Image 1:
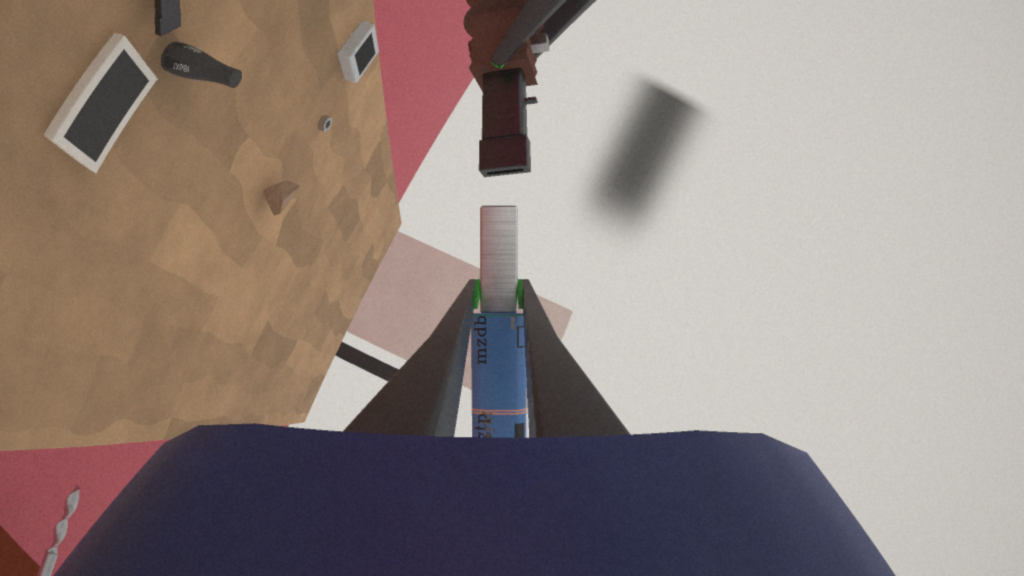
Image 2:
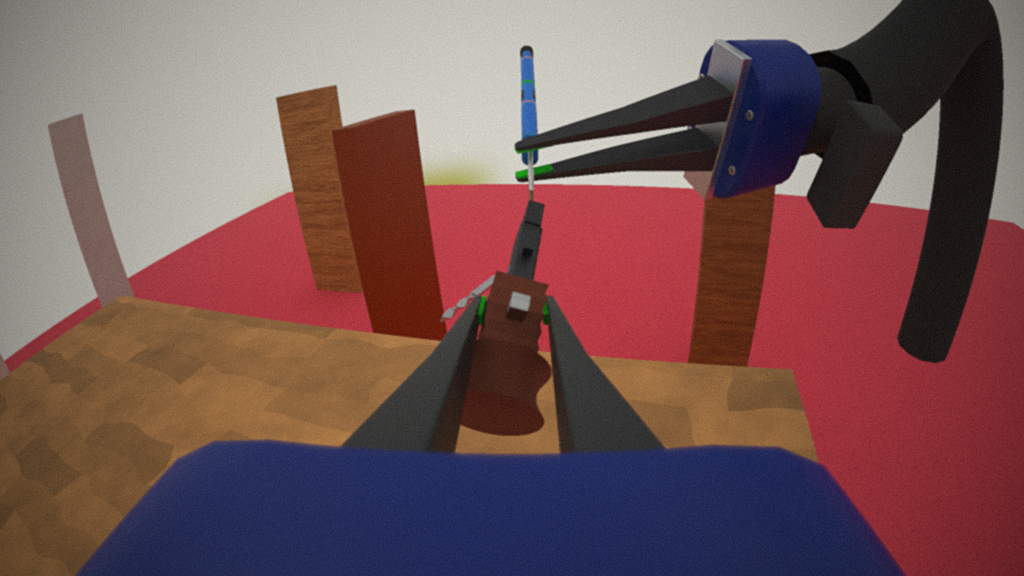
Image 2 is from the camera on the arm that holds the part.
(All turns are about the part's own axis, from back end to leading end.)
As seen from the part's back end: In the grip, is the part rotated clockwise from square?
Yes
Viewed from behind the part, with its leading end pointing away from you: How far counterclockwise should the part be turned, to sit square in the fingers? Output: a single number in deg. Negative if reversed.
13.8
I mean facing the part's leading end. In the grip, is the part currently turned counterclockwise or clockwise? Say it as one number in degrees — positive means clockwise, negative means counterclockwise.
-13.8
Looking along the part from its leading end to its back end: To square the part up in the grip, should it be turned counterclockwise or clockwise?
Clockwise
